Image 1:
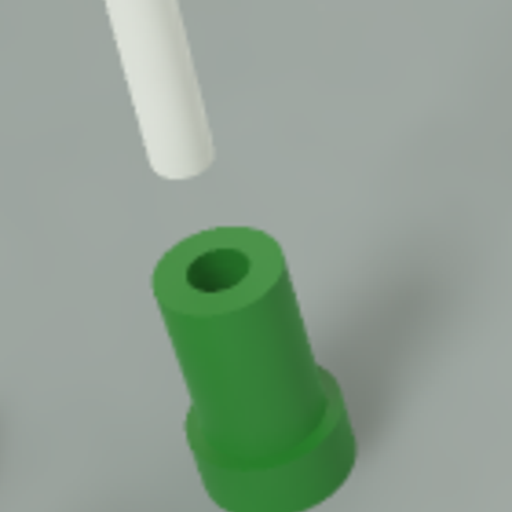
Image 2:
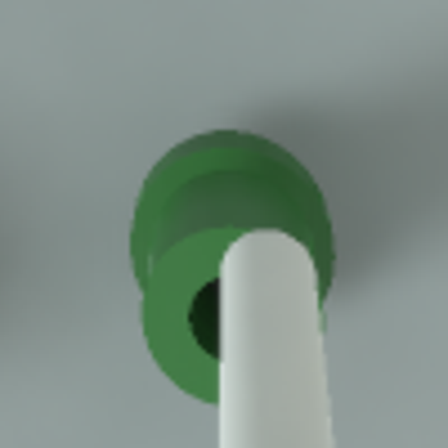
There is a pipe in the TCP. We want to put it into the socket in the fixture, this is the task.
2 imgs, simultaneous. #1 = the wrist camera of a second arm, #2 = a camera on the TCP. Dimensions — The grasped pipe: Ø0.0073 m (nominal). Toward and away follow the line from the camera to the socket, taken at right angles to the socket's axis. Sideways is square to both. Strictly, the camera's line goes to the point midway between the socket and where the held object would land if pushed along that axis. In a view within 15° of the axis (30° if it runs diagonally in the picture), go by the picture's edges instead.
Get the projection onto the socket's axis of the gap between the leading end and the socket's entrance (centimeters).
1.17
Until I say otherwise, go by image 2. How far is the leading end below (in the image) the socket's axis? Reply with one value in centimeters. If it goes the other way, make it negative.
-0.64
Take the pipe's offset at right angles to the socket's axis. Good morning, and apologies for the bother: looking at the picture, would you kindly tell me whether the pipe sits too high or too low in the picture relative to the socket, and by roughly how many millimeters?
Too high, by 6.4 mm
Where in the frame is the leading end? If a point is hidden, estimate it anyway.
(268, 276)
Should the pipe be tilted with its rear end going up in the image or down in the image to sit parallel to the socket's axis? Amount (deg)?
6.0° up
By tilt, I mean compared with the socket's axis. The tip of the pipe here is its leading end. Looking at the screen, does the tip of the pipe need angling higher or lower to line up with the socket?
Lower
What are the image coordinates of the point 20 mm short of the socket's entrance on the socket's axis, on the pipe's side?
(233, 390)
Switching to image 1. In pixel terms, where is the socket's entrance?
(218, 270)
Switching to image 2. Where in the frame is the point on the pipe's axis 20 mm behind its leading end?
(273, 377)
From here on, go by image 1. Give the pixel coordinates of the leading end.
(182, 156)
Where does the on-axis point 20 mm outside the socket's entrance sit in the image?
(175, 136)
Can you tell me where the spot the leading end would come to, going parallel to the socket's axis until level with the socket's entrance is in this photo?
(206, 232)
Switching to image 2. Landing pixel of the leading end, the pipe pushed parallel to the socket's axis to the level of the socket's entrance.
(266, 241)
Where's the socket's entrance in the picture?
(233, 319)
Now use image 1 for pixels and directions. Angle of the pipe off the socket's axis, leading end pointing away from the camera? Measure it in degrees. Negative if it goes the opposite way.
5.5
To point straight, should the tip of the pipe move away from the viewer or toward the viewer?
toward
